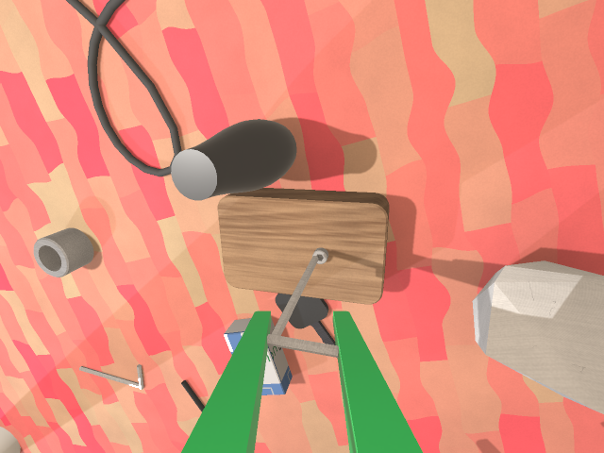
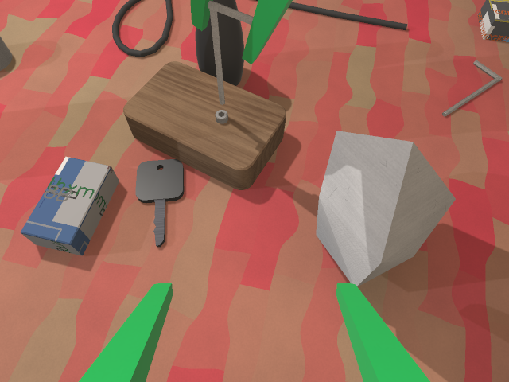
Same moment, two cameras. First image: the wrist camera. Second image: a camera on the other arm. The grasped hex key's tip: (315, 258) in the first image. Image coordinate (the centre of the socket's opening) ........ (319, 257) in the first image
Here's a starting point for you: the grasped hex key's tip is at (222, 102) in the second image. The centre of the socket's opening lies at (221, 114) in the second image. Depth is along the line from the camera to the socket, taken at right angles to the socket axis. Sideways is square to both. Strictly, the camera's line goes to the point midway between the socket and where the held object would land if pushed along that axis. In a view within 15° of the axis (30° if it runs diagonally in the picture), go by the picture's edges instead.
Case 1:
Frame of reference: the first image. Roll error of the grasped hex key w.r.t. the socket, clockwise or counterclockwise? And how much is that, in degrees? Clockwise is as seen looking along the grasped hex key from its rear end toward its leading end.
Hard to tell from this view: probably between 7° clockwise and 31° counterclockwise. I'd look again from closer, or from another side.

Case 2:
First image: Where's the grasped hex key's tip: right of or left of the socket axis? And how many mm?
Left, 1.6 mm

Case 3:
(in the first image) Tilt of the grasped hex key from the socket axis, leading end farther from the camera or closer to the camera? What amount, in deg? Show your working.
Leading end at (315, 258)
50 mm back along its center line: (283, 320)
If it were straight, that would be at (282, 317)
The difference has a component of 2.7 px farther from the camera
At about 2.33 px/mm, that's 2.7 / 2.33 = 1.2 mm
Its rear end leans asin(1.2 / 50) = 1° that way, so its leading end points closer to the camera
Final answer: Closer, 1°

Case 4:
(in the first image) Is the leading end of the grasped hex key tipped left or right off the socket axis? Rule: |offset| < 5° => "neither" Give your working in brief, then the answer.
Leading end at (315, 258)
50 mm back along its center line: (283, 320)
If it were straight, that would be at (282, 317)
The difference has a component of 1.9 px right
At about 2.91 px/mm, that's 1.9 / 2.91 = 0.7 mm
Its rear end leans asin(0.7 / 50) = 1° that way, so its leading end points left
Final answer: neither
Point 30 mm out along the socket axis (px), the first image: (304, 286)
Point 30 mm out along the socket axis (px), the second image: (218, 74)
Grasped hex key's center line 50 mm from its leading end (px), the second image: (214, 26)
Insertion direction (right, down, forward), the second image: [-0.02, 0.50, 0.86]
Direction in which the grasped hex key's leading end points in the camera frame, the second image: [-0.01, 0.48, 0.88]
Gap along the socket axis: 6.6 mm
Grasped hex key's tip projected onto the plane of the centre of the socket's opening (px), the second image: (222, 110)
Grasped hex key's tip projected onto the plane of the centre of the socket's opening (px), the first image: (318, 253)

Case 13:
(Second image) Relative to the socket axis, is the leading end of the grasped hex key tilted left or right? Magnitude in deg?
Right, 1°
